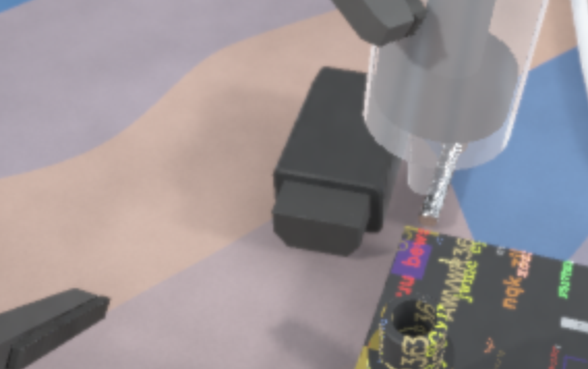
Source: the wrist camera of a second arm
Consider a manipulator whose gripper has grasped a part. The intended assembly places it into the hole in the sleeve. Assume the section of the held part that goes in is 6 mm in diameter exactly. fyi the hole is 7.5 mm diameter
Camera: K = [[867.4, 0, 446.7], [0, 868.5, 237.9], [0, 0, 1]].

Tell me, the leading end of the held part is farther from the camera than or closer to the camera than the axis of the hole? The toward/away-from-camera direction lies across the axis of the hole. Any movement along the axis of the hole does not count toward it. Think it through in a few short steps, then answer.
Tip at (424, 183), hole at (414, 318)
Gap along the axis ≈ 26.3 mm
Pushed straight in, it lands at (414, 298)
Its miss has a component of 19.4 px farther from the camera
Scale that way ≈ 4.94 px/mm
Offset = 19.4 / 4.94 = 3.9 mm
Answer: Farther

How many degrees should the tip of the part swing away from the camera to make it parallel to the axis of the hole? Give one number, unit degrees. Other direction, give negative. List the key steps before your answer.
If it were straight, the part would be seen about 46° from end-on
It's seen about 47° from end-on
Its tail end leans 47 - 46 = 1° farther from the camera, so its tip points closer to the camera
Answer: 1

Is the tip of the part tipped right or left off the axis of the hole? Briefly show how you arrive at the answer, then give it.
Tip at (424, 183)
20 mm back along its center line: (447, 67)
If it were straight, that would be at (434, 67)
The difference has a component of 13.1 px right
At about 8.09 px/mm, that's 13.1 / 8.09 = 1.6 mm
Its tail end leans asin(1.6 / 20) = 5° that way, so its tip points left
Answer: Left
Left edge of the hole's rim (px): (391, 316)
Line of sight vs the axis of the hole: 37 degrees
